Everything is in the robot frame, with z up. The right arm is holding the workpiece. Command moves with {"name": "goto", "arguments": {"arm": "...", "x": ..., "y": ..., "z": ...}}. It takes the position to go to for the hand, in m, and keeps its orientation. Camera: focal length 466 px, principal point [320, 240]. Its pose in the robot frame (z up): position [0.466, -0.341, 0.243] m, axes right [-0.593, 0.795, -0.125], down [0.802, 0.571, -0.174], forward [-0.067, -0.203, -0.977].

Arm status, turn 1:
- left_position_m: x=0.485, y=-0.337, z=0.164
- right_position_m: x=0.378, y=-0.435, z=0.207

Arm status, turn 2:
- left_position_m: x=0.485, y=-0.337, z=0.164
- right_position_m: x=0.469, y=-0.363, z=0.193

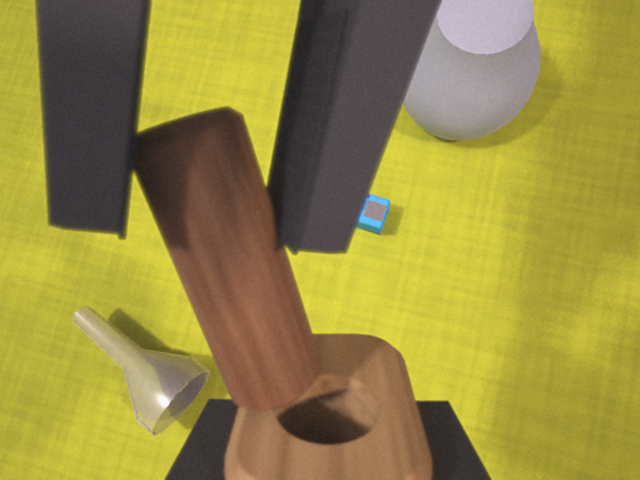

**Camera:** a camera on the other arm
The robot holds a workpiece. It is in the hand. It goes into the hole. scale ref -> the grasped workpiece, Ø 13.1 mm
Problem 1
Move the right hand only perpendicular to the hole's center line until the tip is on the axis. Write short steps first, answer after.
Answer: Now at x=0.469, y=-0.363, z=0.193
Move by x=-0.003, y=0.007, z=0.002
x: 0.469 - 0.003 = 0.466
y: -0.363 + 0.007 = -0.356
z: 0.193 + 0.002 = 0.195
Answer: {"name": "goto", "arguments": {"arm": "right", "x": 0.466, "y": -0.356, "z": 0.195}}
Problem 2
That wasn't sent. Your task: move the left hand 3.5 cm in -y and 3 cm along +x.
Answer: {"name": "goto", "arguments": {"arm": "left", "x": 0.515, "y": -0.372, "z": 0.164}}
